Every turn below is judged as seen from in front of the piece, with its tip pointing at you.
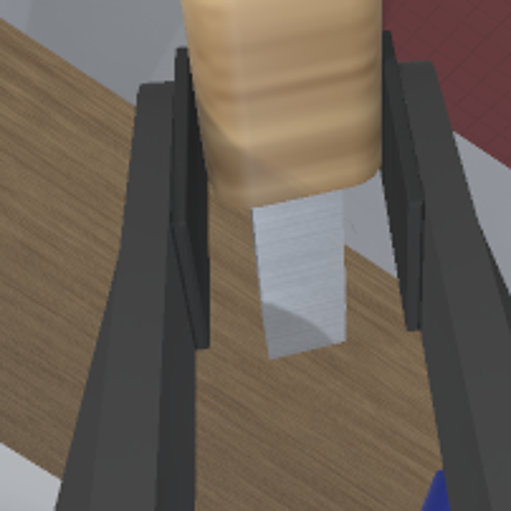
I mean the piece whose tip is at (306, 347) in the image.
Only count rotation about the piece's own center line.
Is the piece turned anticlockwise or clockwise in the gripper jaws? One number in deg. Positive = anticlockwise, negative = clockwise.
-11
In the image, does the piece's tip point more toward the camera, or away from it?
away
